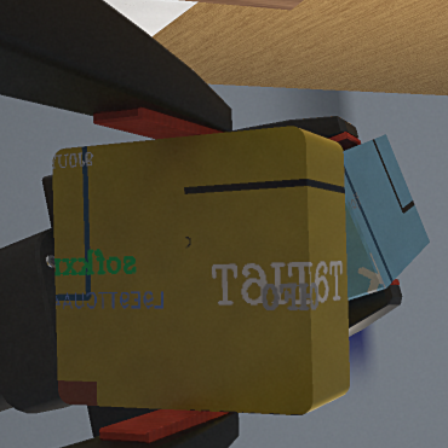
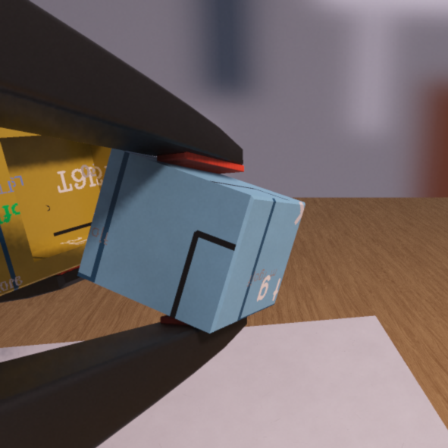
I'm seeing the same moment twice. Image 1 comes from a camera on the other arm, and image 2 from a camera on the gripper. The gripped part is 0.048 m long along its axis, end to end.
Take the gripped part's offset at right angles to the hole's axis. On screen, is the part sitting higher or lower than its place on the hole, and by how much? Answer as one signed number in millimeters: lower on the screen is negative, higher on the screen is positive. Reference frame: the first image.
+6.2 mm
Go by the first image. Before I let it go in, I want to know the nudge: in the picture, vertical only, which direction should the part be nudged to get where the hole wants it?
Down
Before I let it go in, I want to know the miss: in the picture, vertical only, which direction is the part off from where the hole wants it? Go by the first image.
Up
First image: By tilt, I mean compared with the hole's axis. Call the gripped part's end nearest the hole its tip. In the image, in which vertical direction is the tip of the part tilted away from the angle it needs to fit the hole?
Down
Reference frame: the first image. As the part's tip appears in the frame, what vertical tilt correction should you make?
Tip tilted up
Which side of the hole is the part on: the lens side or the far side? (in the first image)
the far side
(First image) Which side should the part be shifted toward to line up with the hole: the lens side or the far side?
the lens side
